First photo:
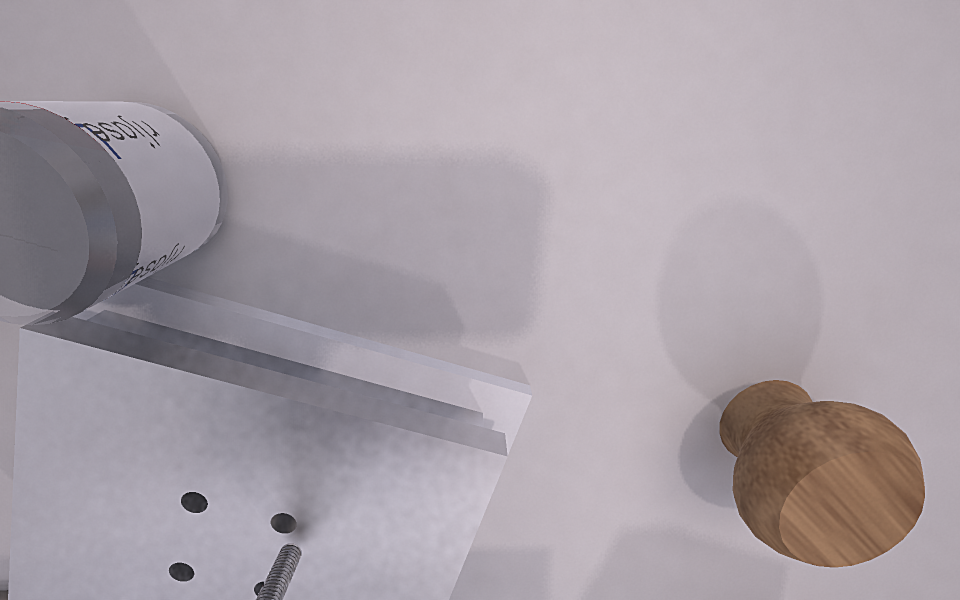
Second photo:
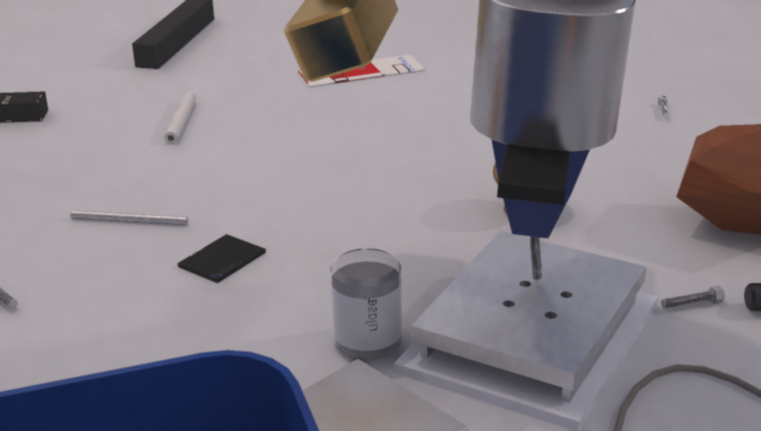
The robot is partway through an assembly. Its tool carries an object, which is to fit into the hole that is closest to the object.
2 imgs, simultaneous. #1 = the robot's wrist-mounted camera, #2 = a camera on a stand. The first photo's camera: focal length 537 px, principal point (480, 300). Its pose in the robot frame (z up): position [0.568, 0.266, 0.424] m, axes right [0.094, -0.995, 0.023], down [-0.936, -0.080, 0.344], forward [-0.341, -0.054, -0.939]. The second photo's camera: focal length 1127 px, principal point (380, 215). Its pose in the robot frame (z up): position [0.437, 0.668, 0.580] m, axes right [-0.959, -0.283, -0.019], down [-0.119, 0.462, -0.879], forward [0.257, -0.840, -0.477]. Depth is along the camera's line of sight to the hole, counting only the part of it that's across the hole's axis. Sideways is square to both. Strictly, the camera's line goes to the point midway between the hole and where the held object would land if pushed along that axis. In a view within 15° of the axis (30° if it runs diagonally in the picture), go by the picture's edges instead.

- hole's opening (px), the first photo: (283, 523)
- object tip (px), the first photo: (291, 551)
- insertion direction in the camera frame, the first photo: [-0.02, -0.34, 0.94]
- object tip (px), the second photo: (537, 278)
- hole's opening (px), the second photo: (525, 283)
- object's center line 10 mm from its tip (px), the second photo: (535, 256)
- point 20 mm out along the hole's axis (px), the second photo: (527, 239)
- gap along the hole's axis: 2.2 mm
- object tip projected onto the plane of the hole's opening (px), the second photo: (537, 282)
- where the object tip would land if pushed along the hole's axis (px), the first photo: (295, 542)
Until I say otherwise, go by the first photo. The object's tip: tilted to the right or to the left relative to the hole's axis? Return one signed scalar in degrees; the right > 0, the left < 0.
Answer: 3
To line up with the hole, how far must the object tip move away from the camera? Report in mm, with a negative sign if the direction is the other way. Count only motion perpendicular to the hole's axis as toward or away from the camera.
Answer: -3.5
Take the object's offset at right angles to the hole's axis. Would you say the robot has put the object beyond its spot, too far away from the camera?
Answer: Yes
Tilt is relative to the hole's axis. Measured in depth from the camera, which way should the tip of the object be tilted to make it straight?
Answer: Toward the camera
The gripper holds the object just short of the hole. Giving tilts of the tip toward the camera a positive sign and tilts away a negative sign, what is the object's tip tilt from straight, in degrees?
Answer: -6°
